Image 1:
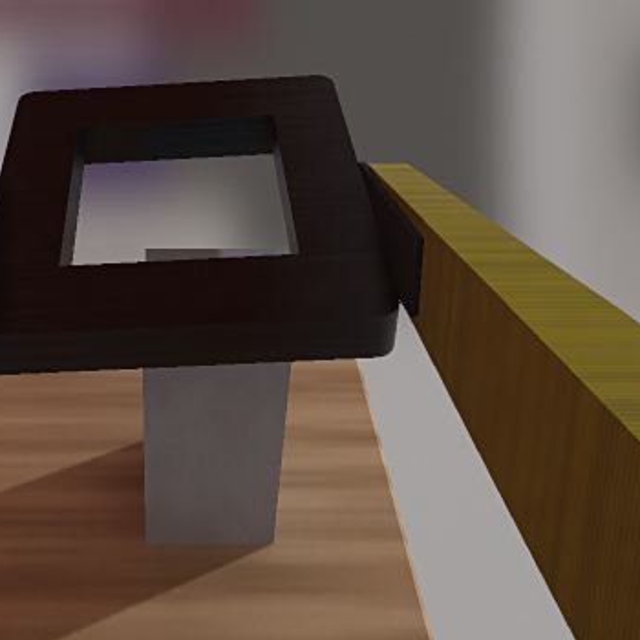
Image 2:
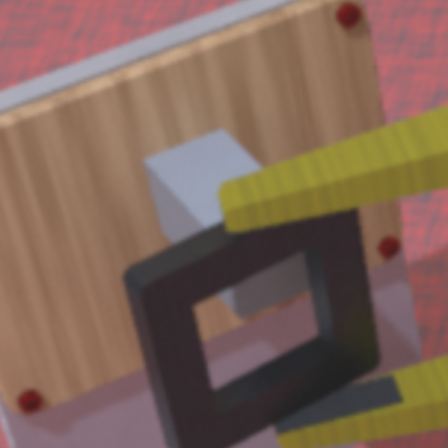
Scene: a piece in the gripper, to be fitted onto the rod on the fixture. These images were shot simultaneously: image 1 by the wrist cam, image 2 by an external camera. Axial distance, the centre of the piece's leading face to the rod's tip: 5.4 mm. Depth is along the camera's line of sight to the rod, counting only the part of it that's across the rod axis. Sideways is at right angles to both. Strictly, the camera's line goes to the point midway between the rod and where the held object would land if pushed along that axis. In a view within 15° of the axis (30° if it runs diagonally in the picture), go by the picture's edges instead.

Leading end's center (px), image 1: (179, 223)
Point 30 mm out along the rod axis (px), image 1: (220, 114)
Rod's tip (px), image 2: (272, 266)
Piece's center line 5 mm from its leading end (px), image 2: (261, 323)
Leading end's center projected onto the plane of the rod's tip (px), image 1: (179, 251)
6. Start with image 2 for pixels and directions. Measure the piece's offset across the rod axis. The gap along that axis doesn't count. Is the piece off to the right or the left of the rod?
It's off to the left.
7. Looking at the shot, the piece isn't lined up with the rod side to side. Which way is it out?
Left
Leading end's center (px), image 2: (249, 312)
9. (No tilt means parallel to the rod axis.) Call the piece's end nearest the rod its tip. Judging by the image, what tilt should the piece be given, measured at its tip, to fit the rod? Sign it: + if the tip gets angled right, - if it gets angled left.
4°
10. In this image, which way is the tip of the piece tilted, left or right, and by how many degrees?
Left, 4 degrees
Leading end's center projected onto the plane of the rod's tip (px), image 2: (238, 300)
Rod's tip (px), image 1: (214, 293)
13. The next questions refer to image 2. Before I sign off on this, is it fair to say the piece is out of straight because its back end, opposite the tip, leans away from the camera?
Yes
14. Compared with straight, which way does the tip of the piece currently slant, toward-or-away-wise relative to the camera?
Toward the camera
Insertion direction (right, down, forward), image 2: [-0.52, -0.56, 0.64]
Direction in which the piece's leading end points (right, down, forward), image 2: [-0.61, -0.56, 0.56]
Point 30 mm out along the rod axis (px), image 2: (333, 332)
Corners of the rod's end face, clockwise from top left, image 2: (222, 246), (305, 212), (320, 285), (240, 320)
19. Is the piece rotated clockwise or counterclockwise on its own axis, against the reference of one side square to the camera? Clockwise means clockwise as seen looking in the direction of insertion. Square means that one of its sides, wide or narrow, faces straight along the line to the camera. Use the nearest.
Clockwise
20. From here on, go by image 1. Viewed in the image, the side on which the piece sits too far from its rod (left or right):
Left
